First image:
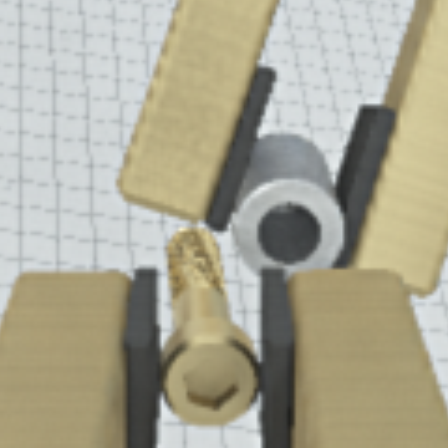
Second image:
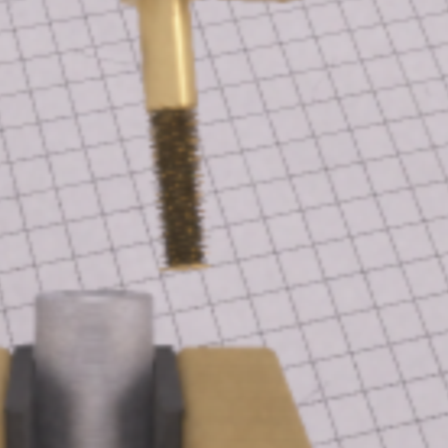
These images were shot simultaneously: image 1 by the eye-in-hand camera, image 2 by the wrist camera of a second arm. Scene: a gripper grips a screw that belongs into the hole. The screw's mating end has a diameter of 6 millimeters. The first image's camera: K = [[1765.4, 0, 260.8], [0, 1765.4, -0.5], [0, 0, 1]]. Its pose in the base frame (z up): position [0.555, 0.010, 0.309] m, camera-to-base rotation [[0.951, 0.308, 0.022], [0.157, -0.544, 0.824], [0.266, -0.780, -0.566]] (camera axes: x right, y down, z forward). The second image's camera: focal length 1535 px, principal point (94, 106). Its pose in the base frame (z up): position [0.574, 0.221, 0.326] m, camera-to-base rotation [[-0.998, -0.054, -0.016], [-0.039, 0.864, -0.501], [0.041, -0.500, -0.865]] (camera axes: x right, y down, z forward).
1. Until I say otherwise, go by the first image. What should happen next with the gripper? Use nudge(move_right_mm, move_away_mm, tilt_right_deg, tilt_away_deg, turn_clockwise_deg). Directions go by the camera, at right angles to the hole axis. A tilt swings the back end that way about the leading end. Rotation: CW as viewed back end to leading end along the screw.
nudge(10.8, -0.6, -3, -4, 0)
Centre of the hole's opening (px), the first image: (289, 233)
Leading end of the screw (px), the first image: (192, 250)
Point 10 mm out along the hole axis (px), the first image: (293, 260)
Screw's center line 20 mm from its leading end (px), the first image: (202, 322)
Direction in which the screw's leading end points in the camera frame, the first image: [-0.09, -0.22, 0.97]
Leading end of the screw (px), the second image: (185, 269)
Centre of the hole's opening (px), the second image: (94, 293)
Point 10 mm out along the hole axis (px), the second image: (94, 197)
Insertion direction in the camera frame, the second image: [0.00, 1.00, -0.06]
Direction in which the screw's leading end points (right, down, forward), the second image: [0.08, 0.99, -0.10]
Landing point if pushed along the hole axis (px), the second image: (185, 290)
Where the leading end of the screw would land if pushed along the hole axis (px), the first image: (192, 244)
